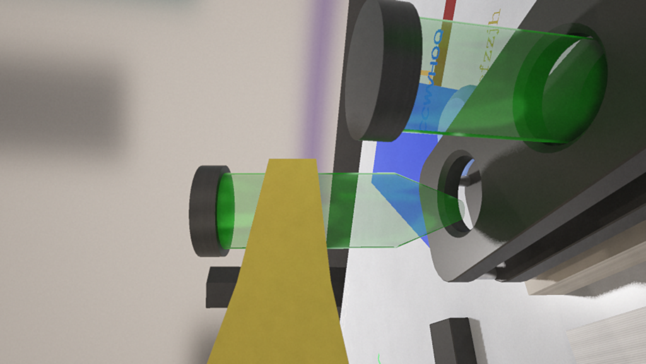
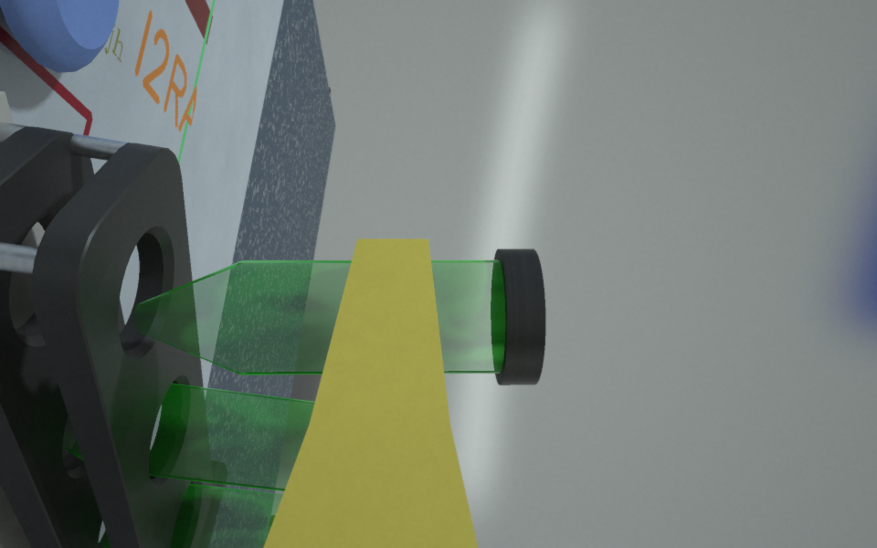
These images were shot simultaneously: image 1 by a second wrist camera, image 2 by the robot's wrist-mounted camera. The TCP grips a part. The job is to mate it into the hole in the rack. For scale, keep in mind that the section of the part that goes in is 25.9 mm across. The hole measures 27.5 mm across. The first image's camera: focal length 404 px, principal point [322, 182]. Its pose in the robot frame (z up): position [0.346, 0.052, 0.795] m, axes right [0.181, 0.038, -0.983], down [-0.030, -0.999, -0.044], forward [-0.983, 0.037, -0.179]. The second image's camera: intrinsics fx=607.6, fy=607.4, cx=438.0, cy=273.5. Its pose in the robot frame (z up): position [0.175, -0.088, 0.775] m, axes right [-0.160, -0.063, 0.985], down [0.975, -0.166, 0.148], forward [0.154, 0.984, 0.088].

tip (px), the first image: [461, 209]
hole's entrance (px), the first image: [457, 193]
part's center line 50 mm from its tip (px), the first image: [317, 210]
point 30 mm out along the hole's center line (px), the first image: [376, 190]
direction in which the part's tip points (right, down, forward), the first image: [1.00, 0.00, 0.02]
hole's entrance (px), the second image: [149, 292]
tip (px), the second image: [140, 317]
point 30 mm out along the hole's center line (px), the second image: [278, 310]
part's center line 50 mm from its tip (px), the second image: [361, 316]
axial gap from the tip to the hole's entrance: 0.7 mm
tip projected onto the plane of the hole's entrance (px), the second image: [137, 317]
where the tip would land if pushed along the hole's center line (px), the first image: [463, 210]
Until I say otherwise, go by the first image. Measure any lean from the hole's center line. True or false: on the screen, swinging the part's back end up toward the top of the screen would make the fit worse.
False
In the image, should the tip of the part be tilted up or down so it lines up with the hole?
down
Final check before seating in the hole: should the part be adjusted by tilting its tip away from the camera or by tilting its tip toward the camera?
It should be adjusted by tilting its tip 9.1° away from the camera.
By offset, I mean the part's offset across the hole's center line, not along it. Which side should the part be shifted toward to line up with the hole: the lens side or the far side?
the far side
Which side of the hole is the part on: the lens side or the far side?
the lens side
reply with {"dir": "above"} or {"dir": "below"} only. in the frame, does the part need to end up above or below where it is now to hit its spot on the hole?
{"dir": "above"}
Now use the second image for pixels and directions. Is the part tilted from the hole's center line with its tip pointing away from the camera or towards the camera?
away
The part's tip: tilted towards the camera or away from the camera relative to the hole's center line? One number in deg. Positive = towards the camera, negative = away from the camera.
-4.7
